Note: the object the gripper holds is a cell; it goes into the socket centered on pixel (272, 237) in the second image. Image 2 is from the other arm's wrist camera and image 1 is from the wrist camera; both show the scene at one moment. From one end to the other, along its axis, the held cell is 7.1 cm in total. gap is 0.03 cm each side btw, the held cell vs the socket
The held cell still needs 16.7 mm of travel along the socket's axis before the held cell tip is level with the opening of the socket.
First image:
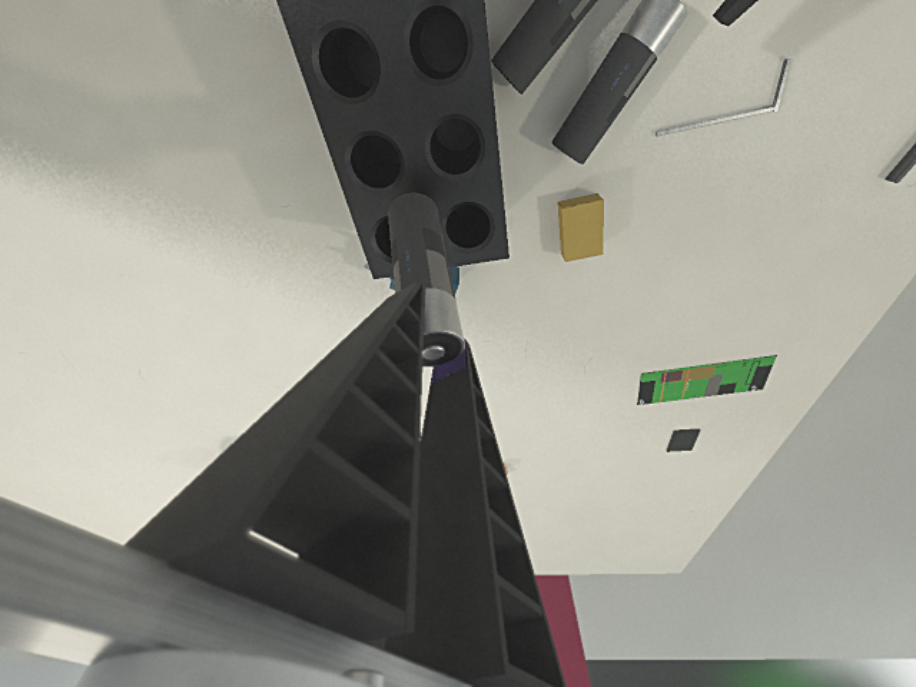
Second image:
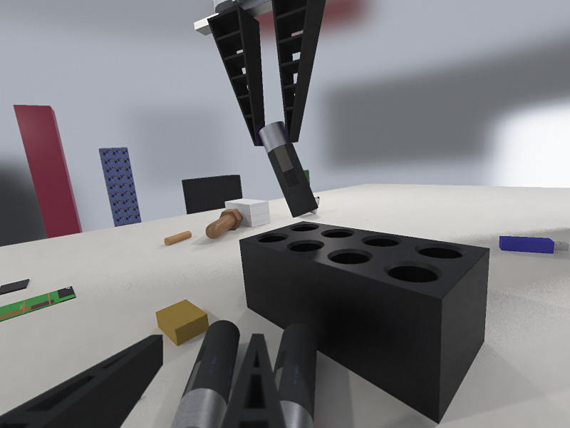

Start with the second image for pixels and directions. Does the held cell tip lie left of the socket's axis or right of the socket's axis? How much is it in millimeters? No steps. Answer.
27.1 mm right
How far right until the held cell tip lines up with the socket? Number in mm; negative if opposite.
-27.1
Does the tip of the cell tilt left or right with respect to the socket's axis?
Right
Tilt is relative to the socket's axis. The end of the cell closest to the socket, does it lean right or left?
It leans right.
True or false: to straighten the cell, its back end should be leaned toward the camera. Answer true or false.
true
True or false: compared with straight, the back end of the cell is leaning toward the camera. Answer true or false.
false
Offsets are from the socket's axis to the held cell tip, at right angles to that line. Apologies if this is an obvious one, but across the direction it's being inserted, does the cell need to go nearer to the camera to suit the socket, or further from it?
nearer
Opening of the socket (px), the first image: (468, 228)
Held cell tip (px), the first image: (413, 214)
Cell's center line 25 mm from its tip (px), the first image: (419, 254)
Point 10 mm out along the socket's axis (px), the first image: (468, 237)
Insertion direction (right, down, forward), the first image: [0.00, -0.62, 0.79]
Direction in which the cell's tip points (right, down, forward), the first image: [-0.16, -0.82, 0.55]
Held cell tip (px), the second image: (305, 213)
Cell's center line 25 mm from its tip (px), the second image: (293, 182)
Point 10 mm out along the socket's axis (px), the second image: (271, 224)
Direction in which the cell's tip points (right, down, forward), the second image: [0.38, 0.93, 0.00]
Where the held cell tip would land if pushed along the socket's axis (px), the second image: (307, 234)
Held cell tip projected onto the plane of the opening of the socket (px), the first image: (416, 201)
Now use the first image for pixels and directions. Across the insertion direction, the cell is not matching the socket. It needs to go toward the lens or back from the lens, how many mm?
Back from the lens, 10.0 mm.
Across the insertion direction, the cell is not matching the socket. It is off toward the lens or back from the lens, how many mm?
Toward the lens, 10.0 mm.
